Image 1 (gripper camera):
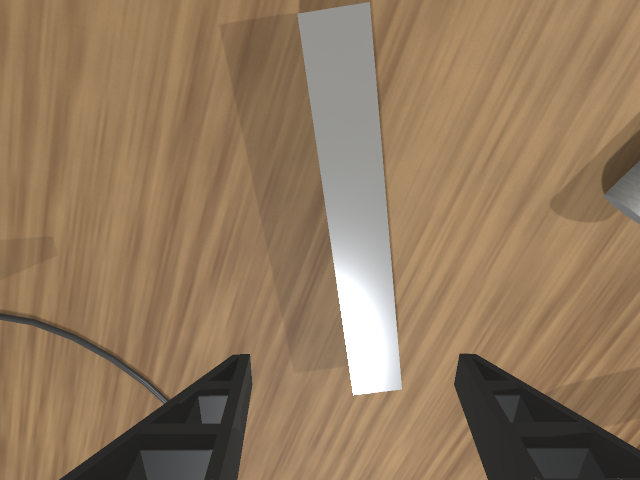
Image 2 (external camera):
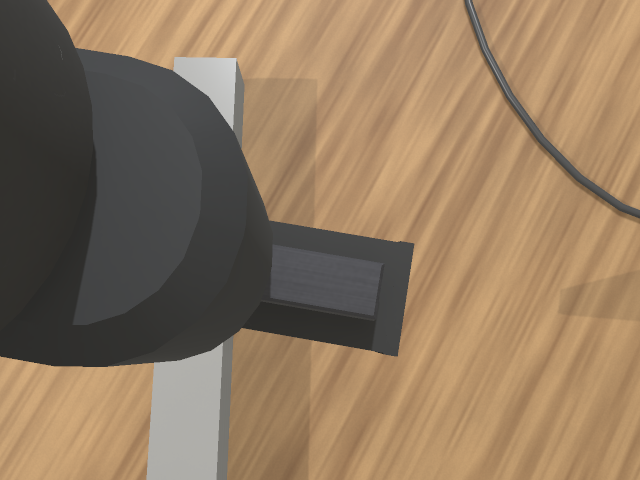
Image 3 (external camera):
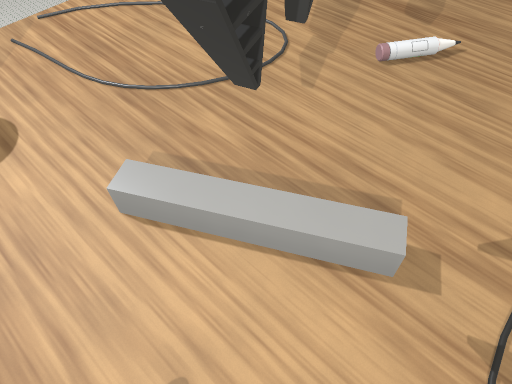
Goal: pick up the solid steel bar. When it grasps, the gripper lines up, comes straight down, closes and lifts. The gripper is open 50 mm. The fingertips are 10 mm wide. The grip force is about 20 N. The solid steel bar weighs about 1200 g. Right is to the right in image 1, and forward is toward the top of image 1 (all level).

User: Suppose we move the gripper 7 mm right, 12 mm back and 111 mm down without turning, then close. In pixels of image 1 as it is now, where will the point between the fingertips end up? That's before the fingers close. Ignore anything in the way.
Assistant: (348, 232)

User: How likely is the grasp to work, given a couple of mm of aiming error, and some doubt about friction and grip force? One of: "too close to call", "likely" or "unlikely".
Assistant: too close to call
